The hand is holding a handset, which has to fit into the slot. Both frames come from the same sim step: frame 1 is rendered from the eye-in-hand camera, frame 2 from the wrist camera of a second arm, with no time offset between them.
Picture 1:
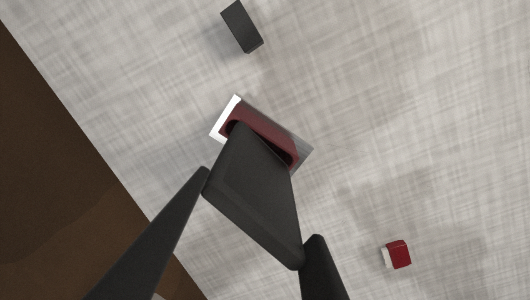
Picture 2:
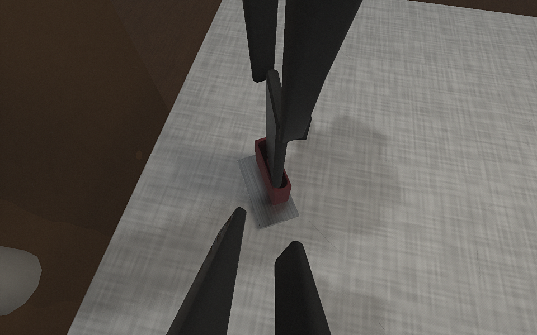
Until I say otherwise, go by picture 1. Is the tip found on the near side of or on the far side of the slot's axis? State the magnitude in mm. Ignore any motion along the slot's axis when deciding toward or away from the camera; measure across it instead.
far side, 1.3 mm
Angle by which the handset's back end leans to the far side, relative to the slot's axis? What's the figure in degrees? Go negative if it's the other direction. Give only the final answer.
-1
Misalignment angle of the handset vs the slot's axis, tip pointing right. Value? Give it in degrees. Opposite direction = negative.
1
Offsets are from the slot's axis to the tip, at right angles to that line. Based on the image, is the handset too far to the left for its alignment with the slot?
No
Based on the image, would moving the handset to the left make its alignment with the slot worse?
No
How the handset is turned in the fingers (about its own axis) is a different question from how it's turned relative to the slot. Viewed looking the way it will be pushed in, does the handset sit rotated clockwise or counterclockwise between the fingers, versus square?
clockwise
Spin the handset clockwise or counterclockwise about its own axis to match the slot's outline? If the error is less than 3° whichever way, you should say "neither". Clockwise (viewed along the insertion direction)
counterclockwise
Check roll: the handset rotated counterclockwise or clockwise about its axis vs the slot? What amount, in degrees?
clockwise, 11°
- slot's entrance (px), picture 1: (259,145)
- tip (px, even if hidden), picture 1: (262,147)
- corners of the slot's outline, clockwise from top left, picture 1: (231,116), (295,159), (285,172), (222,131)
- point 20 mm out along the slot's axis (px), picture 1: (258,154)
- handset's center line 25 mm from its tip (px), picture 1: (261,158)
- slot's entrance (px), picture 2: (272,162)
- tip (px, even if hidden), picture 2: (273,164)
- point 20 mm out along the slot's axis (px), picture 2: (272,154)
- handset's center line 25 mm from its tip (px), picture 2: (273,153)
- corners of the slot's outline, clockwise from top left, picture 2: (257,141), (269,138), (288,185), (275,189)
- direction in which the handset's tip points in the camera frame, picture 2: [-0.02, 0.45, 0.89]
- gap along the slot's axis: 0.7 mm
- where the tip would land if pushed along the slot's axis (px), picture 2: (273,164)
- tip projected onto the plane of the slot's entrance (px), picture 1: (262,147)
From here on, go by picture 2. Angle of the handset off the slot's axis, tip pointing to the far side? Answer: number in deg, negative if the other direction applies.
-1
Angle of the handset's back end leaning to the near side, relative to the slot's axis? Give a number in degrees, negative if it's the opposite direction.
-1
